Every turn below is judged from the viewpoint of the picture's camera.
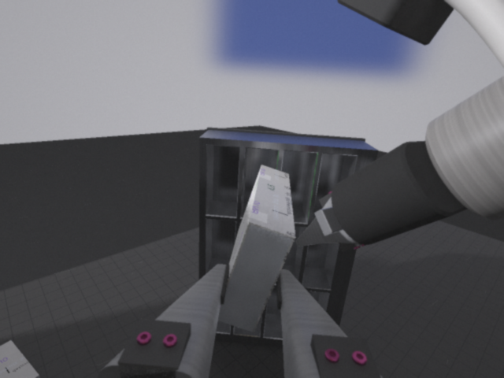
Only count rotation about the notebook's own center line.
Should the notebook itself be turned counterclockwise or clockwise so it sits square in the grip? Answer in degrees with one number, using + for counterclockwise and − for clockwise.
14
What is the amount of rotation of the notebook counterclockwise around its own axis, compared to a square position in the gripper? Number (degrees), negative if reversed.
-14
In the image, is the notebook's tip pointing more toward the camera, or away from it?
away
